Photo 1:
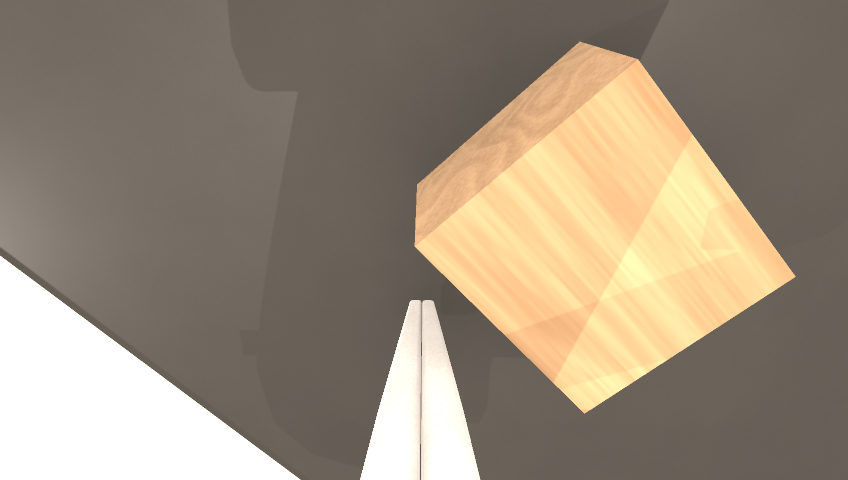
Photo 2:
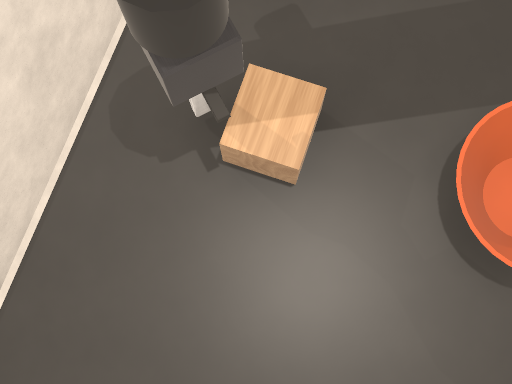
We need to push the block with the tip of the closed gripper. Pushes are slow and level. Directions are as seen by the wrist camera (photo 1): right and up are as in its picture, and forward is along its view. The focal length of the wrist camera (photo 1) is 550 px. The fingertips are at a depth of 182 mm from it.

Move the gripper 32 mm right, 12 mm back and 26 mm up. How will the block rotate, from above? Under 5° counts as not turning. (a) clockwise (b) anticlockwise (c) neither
c
